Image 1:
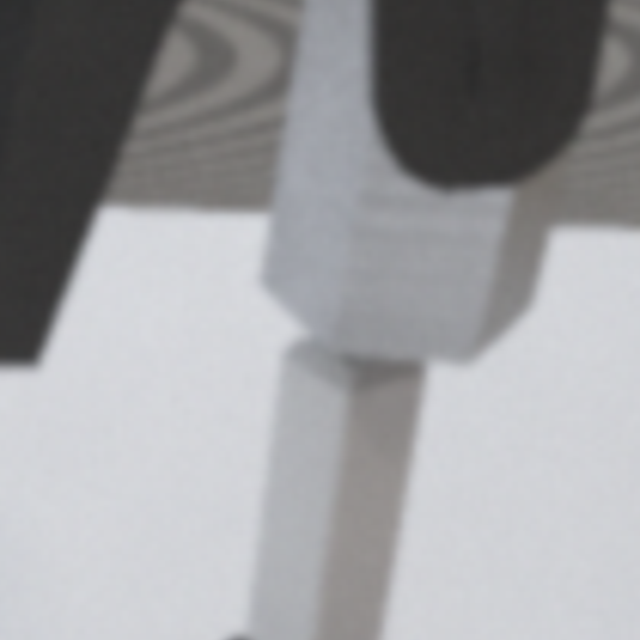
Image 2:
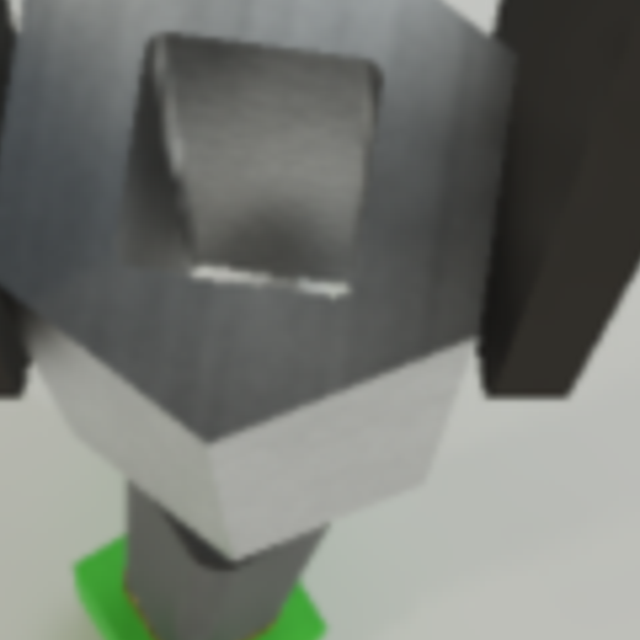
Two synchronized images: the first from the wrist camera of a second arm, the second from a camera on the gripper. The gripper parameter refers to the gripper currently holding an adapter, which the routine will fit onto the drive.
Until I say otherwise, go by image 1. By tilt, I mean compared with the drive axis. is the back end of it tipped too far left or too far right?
right
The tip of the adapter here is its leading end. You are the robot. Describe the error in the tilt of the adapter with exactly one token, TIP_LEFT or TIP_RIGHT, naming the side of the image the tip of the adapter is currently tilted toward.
TIP_LEFT
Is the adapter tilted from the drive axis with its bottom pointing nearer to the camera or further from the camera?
Further
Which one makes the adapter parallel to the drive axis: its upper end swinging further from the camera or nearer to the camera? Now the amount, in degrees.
Further, 4.3 degrees
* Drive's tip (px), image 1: (356, 344)
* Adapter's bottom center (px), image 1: (394, 298)
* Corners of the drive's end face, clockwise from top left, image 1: (293, 338), (360, 317), (420, 351), (353, 374)
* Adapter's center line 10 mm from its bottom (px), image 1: (410, 221)
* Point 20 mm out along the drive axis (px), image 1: (380, 185)
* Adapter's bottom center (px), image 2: (263, 360)
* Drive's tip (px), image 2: (271, 341)
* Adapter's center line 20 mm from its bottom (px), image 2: (258, 292)
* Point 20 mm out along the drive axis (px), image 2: (291, 267)
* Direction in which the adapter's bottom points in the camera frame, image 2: [0.02, 0.06, 1.00]
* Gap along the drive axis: 0.0065 m
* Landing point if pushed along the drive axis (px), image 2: (257, 381)
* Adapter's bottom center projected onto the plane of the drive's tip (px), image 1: (386, 349)
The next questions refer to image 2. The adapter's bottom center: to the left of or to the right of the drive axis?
Left
